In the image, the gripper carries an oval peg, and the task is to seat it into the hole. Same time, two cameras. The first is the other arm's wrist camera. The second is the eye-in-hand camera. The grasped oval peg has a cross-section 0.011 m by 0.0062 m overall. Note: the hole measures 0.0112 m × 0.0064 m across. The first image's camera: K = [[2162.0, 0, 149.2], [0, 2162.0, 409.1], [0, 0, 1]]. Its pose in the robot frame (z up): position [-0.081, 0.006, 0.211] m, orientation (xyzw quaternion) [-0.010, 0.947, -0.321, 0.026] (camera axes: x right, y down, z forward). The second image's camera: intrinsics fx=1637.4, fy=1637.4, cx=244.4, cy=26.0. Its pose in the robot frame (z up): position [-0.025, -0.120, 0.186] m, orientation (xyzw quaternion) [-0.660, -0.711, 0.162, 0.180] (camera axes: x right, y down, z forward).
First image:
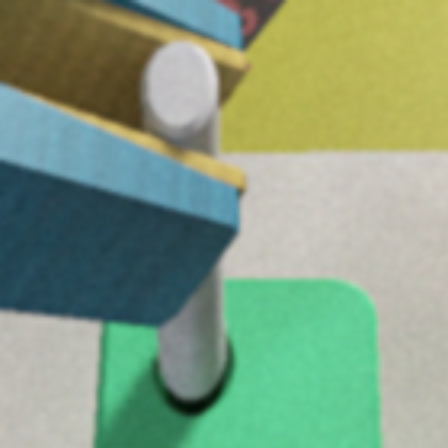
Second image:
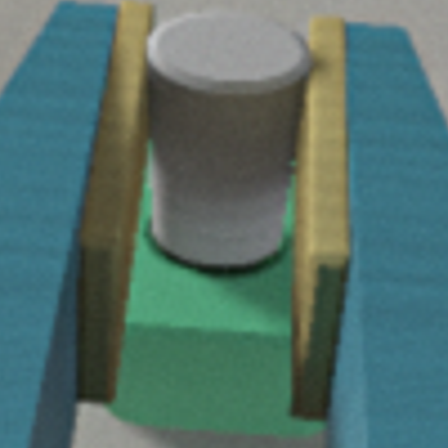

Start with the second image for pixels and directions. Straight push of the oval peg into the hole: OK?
Yes. It's lined up and straight, so push it straight in.
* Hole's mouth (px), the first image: (193, 364)
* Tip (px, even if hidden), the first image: (192, 356)
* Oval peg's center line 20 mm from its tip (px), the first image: (185, 208)
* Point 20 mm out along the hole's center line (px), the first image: (187, 217)
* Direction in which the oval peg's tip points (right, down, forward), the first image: [0.05, 0.61, 0.79]
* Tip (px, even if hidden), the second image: (217, 232)
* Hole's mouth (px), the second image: (217, 236)
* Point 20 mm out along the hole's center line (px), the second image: (224, 141)
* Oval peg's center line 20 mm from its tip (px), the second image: (223, 137)
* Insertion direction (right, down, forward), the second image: [-0.04, 0.47, 0.88]
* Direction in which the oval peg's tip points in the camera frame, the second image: [-0.04, 0.46, 0.88]
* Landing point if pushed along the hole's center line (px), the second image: (216, 237)
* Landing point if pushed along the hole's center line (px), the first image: (192, 363)
